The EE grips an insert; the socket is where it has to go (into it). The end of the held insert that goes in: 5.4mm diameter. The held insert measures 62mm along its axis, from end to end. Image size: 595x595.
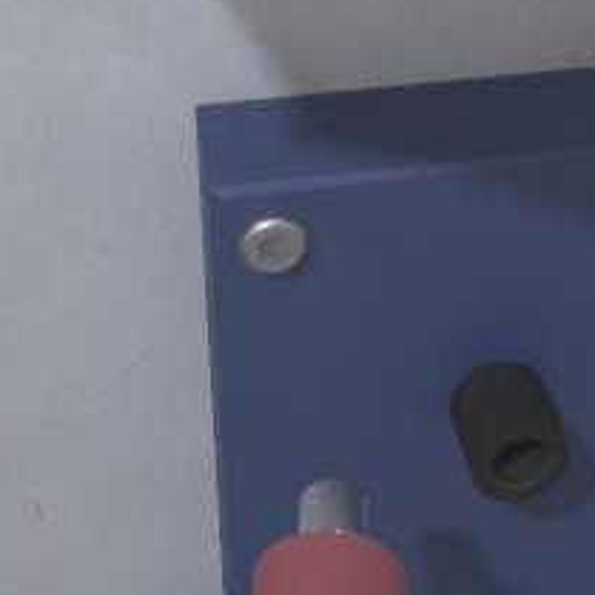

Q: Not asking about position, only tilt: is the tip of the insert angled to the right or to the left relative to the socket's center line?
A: Right
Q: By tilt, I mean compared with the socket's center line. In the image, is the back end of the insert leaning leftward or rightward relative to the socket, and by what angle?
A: Leftward, 12.4°
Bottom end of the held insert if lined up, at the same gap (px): [557, 559]
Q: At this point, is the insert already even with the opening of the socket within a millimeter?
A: No
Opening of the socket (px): [521, 464]
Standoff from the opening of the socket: 10.8 mm
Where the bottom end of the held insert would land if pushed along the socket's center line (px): [313, 404]
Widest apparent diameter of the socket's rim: 61 px
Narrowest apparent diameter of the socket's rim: 43 px
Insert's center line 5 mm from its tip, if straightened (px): [345, 551]
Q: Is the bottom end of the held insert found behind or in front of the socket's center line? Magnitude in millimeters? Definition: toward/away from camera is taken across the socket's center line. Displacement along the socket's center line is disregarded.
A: In front, 14.9 mm
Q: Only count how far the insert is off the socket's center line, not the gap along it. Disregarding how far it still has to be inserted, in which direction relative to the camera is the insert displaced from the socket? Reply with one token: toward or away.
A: toward
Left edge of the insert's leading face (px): [301, 505]
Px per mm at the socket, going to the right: 10.7
